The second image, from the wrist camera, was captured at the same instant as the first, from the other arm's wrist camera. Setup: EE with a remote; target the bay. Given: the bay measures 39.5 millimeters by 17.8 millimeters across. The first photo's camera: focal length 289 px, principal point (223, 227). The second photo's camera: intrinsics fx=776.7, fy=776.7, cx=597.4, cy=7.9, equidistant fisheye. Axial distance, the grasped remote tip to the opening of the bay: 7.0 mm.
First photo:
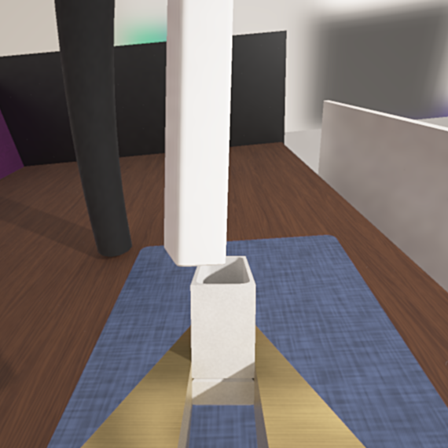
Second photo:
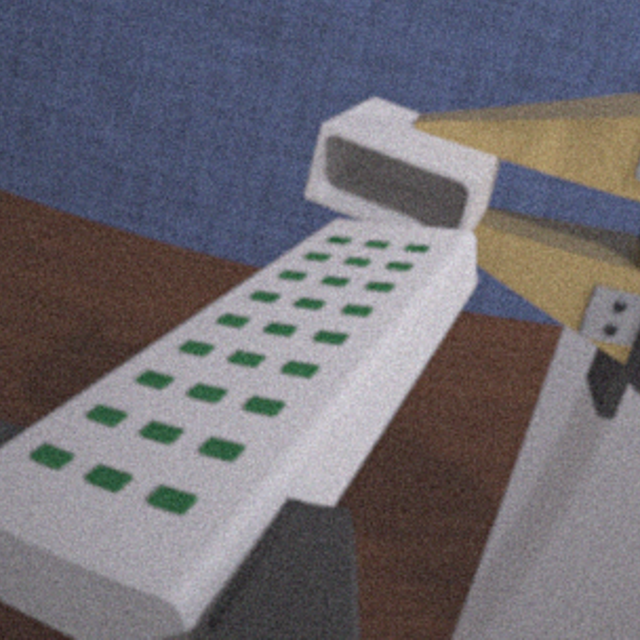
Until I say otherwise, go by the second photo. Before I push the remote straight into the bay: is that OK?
Not yet. Swing the remote's rear end 2 deg down in the image, pivoting on its tip. Turn it 17 deg clockwise, as seen from its rear end. Shift the remote 5.0 mm left and 13.8 mm up in the image. Then push it straight in.
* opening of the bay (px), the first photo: (223, 268)
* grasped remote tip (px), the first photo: (190, 255)
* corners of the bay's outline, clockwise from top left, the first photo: (203, 256), (242, 256), (251, 283), (195, 283)
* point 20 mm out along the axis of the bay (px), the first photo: (223, 216)
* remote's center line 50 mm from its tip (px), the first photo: (193, 109)
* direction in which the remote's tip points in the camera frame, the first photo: [-0.03, 1.00, 0.08]
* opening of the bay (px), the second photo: (388, 191)
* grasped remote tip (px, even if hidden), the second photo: (402, 254)
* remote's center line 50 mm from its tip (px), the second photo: (320, 336)
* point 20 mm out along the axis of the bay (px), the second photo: (361, 215)
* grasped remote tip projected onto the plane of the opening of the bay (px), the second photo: (410, 244)
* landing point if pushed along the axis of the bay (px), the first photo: (190, 274)
